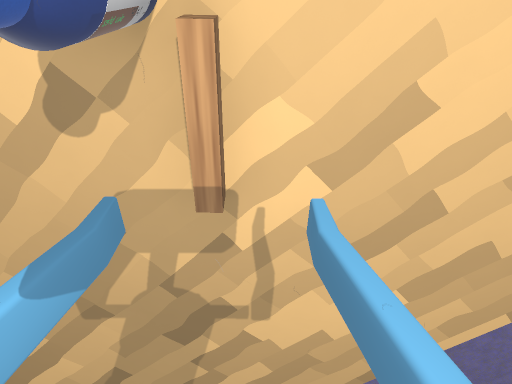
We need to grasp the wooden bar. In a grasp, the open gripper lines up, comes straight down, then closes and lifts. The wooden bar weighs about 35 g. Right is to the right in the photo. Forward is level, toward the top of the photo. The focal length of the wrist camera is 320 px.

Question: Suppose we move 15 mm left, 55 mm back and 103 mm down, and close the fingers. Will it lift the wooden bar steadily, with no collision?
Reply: Yes

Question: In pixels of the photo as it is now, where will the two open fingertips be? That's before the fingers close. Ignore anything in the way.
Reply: [167, 190] and [263, 190]
